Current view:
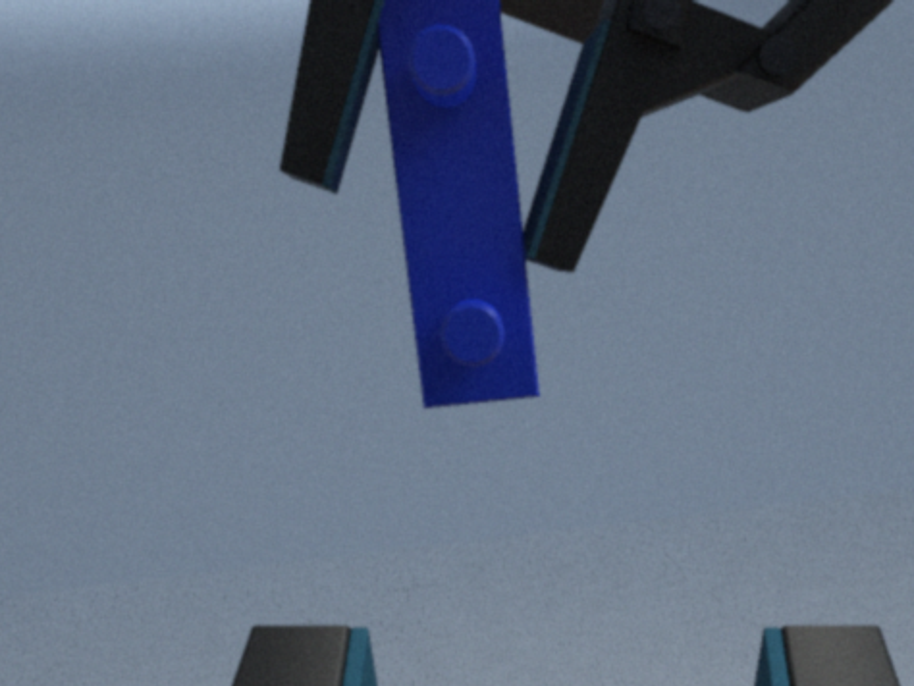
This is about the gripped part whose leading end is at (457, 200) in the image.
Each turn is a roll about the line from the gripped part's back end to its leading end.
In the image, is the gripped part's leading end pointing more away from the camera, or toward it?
Toward
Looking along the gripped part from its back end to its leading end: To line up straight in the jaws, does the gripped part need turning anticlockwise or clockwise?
Anticlockwise
